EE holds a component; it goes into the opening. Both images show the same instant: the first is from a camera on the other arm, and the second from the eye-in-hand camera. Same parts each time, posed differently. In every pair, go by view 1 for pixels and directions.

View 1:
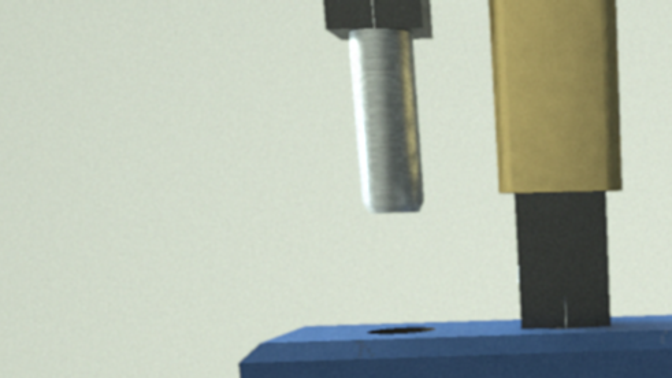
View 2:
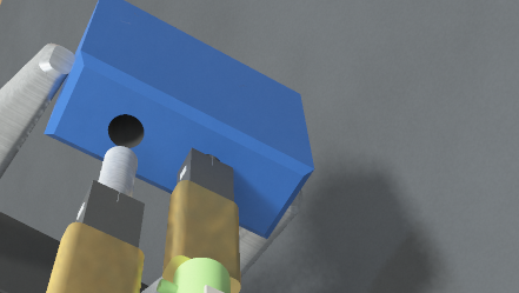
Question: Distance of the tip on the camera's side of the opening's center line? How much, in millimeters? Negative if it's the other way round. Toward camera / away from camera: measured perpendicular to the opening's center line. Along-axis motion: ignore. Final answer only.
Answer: -0.2
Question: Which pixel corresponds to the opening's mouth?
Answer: (401, 330)
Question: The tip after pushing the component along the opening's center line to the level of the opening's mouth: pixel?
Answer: (403, 330)

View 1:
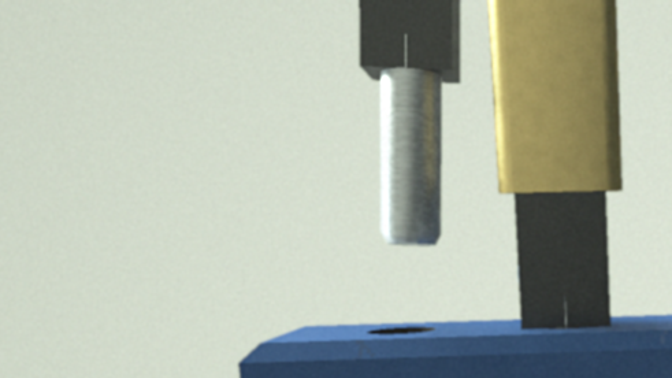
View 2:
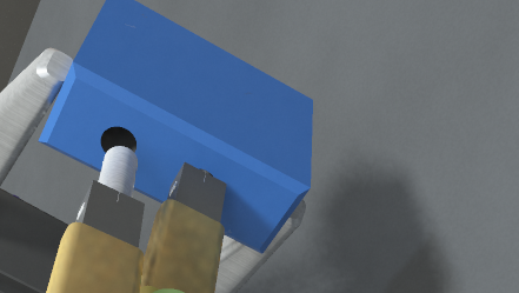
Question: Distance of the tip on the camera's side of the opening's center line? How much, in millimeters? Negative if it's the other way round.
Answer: -2.1
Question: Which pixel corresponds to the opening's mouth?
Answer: (401, 330)
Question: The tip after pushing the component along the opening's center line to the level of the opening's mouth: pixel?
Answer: (417, 327)

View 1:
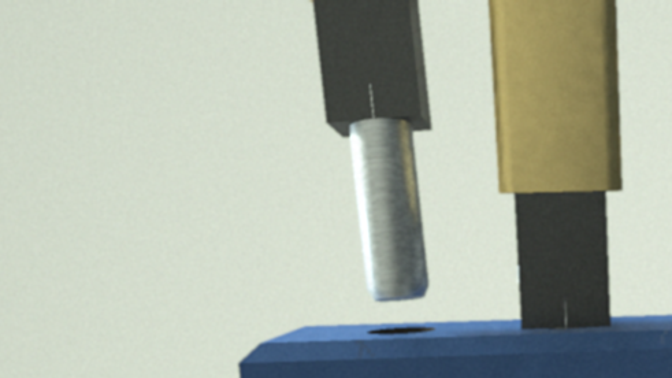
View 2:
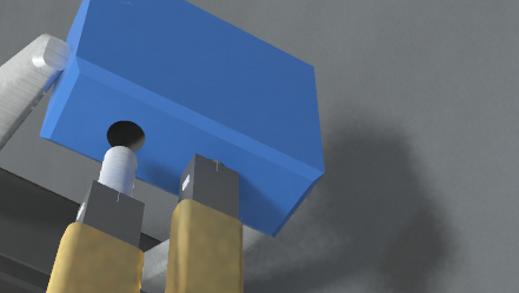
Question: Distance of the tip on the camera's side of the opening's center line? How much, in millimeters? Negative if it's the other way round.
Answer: +2.1
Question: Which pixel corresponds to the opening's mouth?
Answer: (401, 330)
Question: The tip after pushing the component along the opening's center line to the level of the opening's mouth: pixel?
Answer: (402, 332)

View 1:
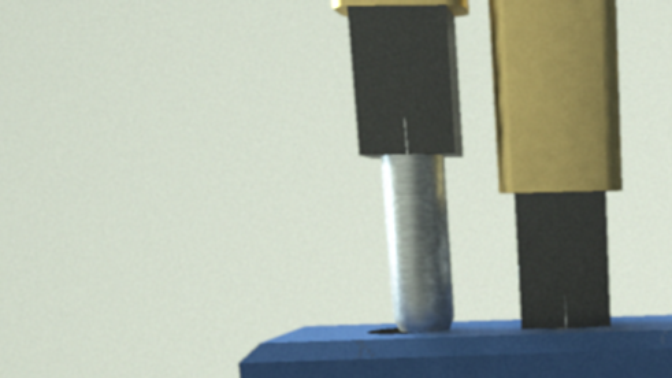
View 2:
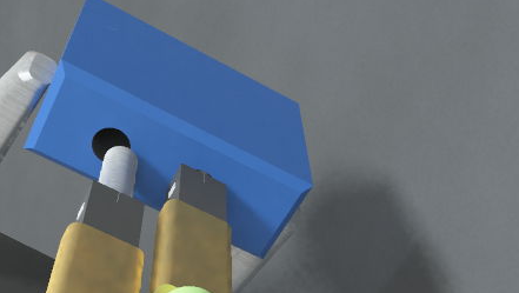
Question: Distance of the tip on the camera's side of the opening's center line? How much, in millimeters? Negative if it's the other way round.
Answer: +1.6
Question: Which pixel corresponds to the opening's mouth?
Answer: (401, 330)
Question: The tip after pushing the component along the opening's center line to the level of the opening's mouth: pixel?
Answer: (425, 331)

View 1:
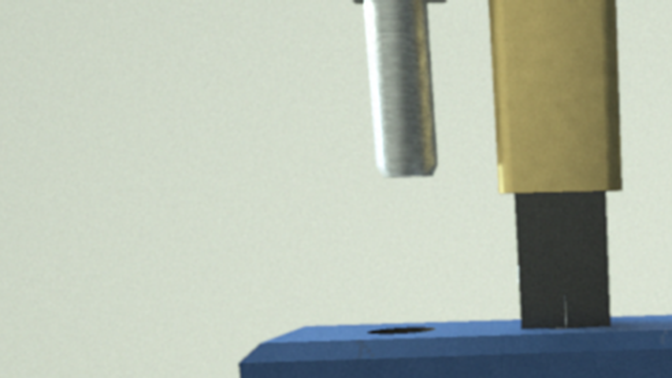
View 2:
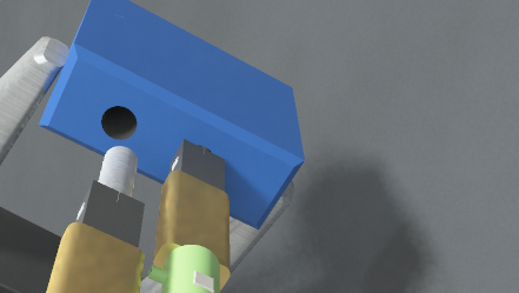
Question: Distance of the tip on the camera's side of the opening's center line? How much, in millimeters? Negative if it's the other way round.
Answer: -0.5
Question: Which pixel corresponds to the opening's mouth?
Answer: (401, 330)
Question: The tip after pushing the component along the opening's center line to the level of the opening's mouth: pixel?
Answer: (419, 329)
